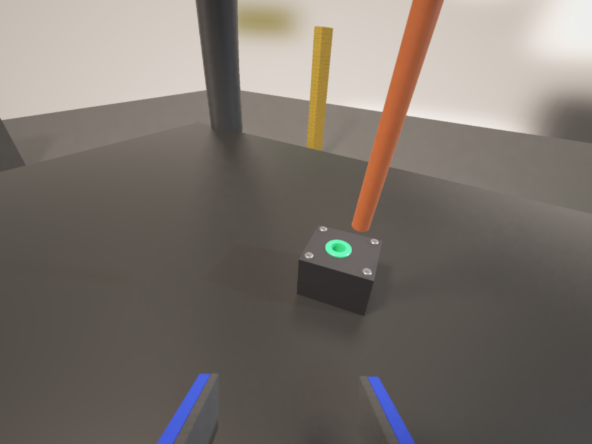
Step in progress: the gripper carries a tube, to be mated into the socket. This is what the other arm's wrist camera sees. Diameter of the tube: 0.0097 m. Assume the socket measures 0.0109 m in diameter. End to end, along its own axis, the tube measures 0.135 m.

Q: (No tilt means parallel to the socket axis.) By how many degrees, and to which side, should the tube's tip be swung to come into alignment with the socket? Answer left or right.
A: 4 degrees, right
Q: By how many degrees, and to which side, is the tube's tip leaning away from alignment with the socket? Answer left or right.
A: 4 degrees, left
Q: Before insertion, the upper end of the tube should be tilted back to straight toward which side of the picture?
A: Left
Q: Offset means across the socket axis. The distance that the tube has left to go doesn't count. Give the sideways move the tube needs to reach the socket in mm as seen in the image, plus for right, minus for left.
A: -10.9 mm
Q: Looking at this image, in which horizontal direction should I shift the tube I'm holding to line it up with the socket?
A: To the left.
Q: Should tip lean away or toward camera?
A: toward
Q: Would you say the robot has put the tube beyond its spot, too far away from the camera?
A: No
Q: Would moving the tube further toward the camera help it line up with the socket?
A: No
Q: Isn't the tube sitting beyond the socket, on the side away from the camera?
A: No
